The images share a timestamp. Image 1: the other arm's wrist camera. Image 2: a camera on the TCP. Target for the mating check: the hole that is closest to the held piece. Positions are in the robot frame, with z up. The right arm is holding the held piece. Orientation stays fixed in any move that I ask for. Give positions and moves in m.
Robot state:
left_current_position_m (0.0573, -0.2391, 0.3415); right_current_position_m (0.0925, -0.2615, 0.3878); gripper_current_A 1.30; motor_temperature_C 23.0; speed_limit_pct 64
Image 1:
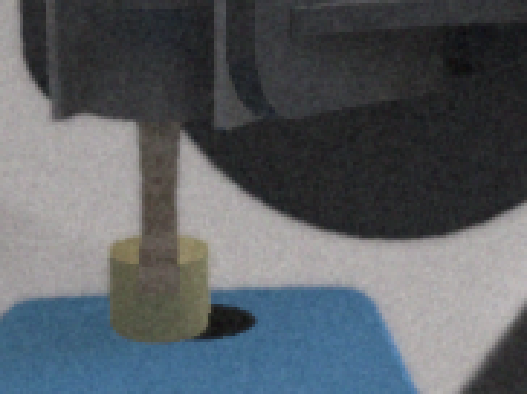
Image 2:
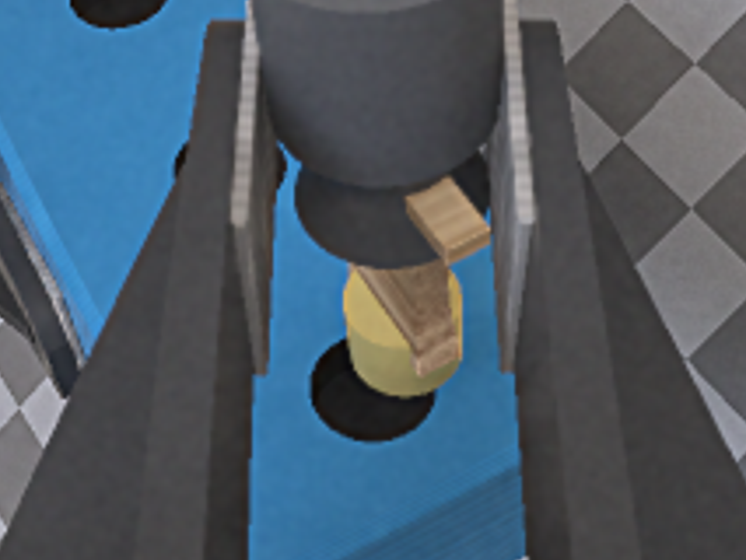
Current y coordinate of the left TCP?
-0.2391
